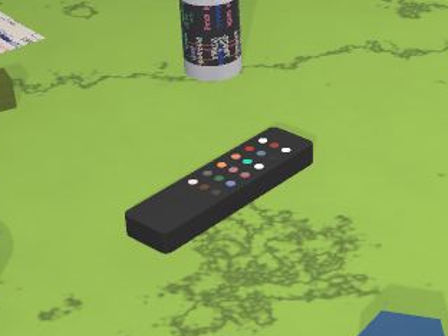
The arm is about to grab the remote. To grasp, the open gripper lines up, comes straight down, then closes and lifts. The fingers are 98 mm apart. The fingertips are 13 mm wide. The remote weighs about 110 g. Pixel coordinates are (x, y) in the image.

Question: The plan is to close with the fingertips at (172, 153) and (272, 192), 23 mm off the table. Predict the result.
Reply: The fingers miss it, and close on air.
